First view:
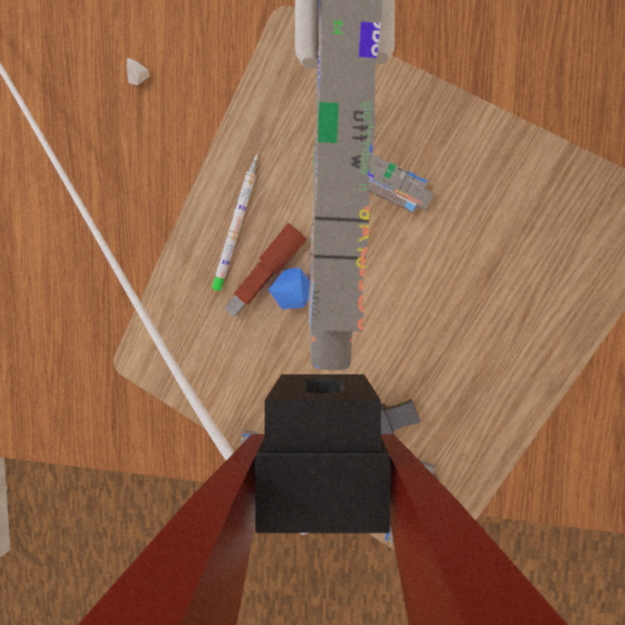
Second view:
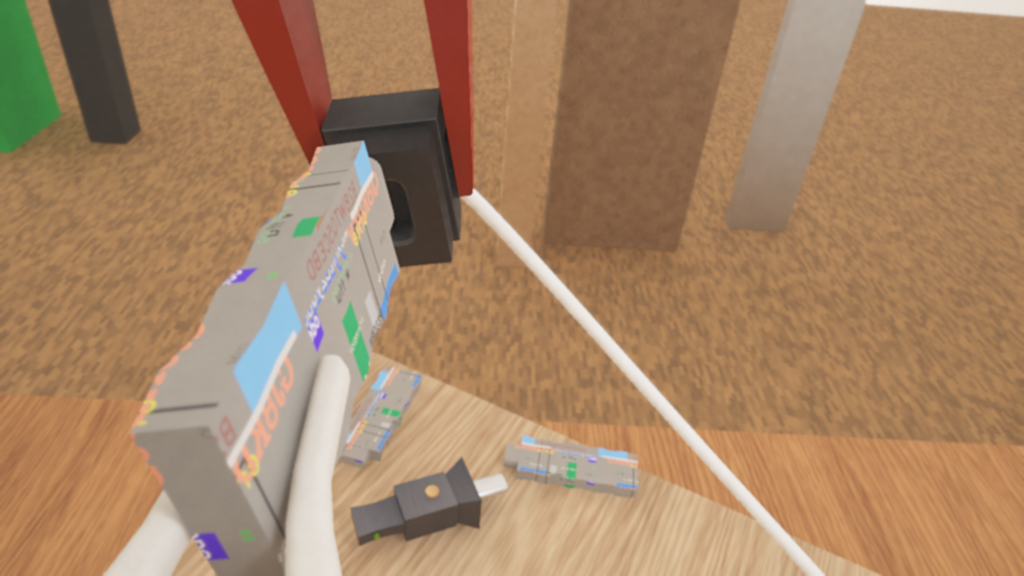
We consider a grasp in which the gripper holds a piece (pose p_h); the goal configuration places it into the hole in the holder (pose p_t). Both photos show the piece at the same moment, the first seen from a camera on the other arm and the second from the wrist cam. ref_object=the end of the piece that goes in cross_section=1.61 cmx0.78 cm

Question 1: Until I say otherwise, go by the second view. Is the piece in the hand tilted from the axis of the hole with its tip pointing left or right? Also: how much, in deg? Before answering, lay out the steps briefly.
Tip at [369, 192]
50 mm back along its center line: [301, 340]
If it were straight, that would be at [329, 378]
The difference has a component of 33.7 px left
At about 7.0 px/mm, that's 33.7 / 7.0 = 4.8 mm
Its back end leans asin(4.8 / 50) = 6° that way, so its tip points right
Final answer: Right, 6°
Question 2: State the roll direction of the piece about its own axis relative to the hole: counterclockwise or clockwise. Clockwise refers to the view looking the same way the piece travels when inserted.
Counterclockwise
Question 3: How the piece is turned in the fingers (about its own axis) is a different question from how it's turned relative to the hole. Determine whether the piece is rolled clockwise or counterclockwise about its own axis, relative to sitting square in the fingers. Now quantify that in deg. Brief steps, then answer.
Across its tip, its midline runs from [352, 195] to [387, 190]
Square in the fingers, that would run from [351, 192] to [387, 193]
So it's rolled about 9° counterclockwise
Final answer: Counterclockwise, 9°
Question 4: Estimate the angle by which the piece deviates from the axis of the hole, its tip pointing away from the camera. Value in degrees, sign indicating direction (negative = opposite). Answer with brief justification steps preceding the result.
Tip at [369, 192]
50 mm back along its center line: [301, 340]
If it were straight, that would be at [329, 378]
The difference has a component of 30.0 px towards the camera
At about 4.52 px/mm, that's 30.0 / 4.52 = 6.6 mm
Its back end leans asin(6.6 / 50) = 8° that way, so its tip points away from the camera
Final answer: 8
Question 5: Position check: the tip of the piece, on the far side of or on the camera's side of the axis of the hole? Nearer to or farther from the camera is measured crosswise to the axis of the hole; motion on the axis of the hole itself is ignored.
Camera's side
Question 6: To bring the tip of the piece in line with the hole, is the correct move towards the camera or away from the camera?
Away
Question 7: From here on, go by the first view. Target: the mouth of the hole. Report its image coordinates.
[322, 384]
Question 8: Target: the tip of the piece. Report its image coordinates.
[329, 358]
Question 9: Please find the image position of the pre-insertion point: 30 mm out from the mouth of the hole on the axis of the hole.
[322, 255]
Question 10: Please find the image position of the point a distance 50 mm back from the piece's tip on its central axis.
[340, 96]
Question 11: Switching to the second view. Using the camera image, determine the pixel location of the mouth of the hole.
[391, 214]
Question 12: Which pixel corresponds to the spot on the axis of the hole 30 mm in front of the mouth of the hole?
[375, 306]
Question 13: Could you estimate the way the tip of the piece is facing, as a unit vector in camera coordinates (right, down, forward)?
[0.03, -0.54, 0.84]
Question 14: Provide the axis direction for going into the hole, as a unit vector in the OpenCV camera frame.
[-0.03, -0.66, 0.75]
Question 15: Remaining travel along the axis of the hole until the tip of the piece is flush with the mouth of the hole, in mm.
7.4 mm
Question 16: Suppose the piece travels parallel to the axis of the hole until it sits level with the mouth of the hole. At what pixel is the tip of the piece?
[374, 173]
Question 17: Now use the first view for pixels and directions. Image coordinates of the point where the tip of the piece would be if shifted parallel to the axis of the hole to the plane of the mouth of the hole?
[329, 394]
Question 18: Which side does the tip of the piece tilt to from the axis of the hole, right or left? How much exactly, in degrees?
Left, 2°
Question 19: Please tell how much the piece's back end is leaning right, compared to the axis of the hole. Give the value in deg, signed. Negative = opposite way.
2
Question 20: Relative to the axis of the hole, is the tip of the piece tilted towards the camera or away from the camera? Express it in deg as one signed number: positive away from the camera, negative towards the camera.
9
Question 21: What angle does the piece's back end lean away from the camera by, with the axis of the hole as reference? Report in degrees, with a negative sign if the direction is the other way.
-9
